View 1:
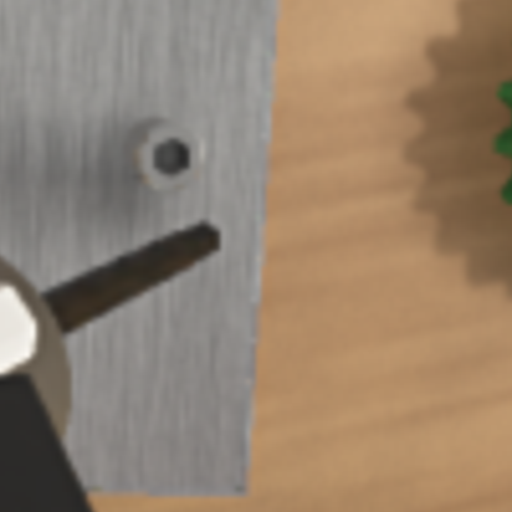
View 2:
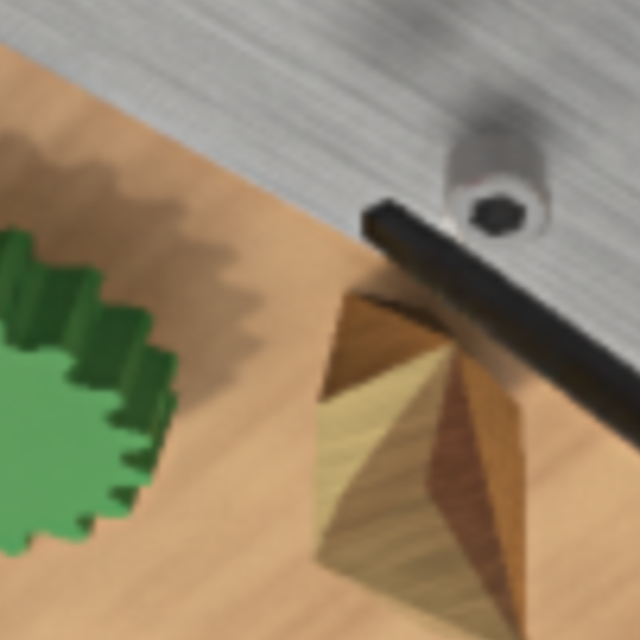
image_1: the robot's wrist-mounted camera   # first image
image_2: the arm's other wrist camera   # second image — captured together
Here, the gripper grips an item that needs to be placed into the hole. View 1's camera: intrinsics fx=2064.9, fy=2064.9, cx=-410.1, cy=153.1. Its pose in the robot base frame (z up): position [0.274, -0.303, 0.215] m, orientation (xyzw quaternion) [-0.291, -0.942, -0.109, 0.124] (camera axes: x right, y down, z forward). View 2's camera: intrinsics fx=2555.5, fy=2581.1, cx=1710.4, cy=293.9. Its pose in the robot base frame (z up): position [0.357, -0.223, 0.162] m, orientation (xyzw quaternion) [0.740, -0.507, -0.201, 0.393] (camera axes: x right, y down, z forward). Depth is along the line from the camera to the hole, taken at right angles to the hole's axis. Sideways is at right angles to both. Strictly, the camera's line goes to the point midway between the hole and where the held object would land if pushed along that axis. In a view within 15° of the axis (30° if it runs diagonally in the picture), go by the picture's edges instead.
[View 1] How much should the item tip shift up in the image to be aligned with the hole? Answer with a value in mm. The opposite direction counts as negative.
5.7

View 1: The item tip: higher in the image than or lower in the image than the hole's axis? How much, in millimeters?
Lower, 5.7 mm

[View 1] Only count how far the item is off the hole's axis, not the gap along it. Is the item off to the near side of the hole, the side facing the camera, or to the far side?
far

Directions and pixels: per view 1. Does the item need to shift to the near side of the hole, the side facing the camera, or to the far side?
near

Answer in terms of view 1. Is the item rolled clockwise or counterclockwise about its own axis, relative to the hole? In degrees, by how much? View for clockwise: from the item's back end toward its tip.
Unclear from this view: probably between 21° clockwise and 11° counterclockwise. A closer look or another angle would help.

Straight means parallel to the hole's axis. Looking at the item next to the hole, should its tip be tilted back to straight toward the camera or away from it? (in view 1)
Its tip should be tilted back toward the camera.

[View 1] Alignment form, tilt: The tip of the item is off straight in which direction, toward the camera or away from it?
The tip is off straight by 27° away from the camera.
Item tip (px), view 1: x=203, y=239
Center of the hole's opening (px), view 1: x=171, y=157
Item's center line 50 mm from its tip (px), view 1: x=66, y=307
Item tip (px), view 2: x=385, y=222
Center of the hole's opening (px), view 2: x=498, y=215
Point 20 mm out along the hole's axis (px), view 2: x=504, y=393
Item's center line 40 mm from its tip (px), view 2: x=616, y=394
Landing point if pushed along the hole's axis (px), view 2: x=385, y=183
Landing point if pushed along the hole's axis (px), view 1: x=190, y=231
